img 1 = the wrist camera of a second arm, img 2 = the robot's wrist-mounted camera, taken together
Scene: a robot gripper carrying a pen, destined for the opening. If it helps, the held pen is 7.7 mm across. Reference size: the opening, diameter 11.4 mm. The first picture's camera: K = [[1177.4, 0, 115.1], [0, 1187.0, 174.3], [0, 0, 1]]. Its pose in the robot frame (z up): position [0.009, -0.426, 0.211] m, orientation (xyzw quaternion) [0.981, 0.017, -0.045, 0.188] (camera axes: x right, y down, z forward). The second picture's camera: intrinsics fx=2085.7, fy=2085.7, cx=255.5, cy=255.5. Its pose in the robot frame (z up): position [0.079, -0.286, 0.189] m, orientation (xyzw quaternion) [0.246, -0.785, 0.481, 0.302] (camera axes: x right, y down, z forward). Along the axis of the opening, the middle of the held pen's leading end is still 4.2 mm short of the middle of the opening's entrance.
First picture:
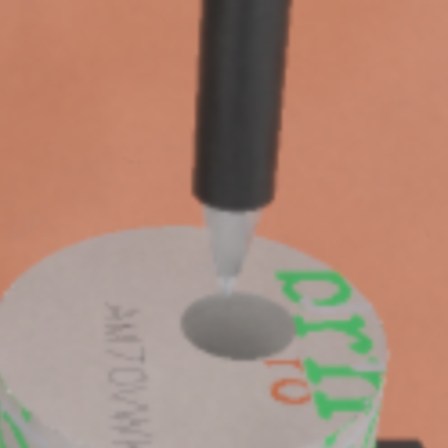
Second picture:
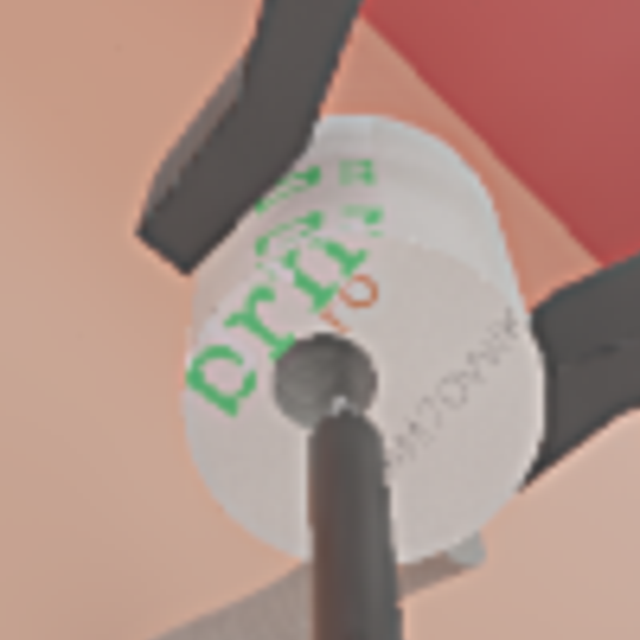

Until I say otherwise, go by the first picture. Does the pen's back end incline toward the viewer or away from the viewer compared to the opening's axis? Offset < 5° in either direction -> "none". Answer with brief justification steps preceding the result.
Leading end at [226, 295]
20 mm back along its center line: [238, 106]
If it were straight, that would be at [237, 106]
The difference has a component of 0.1 px toward the viewer
At about 4.84 px/mm, that's 0.1 / 4.84 = 0.0 mm
Its back end leans asin(0.0 / 20) = 0° that way
=> none
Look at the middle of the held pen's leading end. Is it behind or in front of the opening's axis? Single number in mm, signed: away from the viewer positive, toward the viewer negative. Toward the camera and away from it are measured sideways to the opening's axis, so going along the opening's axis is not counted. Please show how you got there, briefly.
The first picture: leading end at [226, 295], opening at [238, 324]
The second picture: leading end at [342, 400], opening at [324, 382]
Let g be the gap along the axis, d the offset away from the first picture's camera, and s the offset to the right in the first picture
s ≈ -1.3 mm
In the first picture it looks 2.7 mm out along the axis: 0.81 g + 0.58 d = 2.7
In the second picture it looks 1.8 mm across the axis (right is positive): -0.78 d - 0.63 s = 1.8
Solving: g = 4.2 mm, d = -1.3 mm
=> -1.3
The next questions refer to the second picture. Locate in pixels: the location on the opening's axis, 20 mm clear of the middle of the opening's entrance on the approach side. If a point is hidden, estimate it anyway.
[328, 464]
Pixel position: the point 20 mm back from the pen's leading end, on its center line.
[348, 483]
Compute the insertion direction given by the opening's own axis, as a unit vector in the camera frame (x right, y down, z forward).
[0.01, -0.34, 0.94]
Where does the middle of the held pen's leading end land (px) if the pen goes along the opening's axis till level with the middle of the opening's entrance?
[341, 384]
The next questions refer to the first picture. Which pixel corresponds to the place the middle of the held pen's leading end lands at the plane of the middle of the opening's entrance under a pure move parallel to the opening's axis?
[223, 331]
